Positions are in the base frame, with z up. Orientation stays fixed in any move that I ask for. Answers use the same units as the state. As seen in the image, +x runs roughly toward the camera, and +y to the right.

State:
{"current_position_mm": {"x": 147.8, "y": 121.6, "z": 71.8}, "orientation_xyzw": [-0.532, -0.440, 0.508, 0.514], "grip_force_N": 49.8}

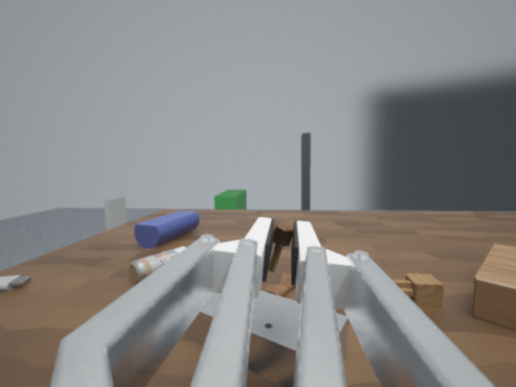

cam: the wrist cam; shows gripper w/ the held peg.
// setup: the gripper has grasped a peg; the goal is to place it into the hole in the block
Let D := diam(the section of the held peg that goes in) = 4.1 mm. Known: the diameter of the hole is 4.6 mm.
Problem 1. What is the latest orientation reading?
[-0.532, -0.440, 0.508, 0.514]

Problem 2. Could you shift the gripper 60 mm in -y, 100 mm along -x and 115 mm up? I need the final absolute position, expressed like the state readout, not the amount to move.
{"x": 47.8, "y": 61.6, "z": 186.8}

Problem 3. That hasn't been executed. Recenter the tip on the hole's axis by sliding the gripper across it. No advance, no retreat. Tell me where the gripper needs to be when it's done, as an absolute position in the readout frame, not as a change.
{"x": 150.8, "y": 119.7, "z": 71.8}
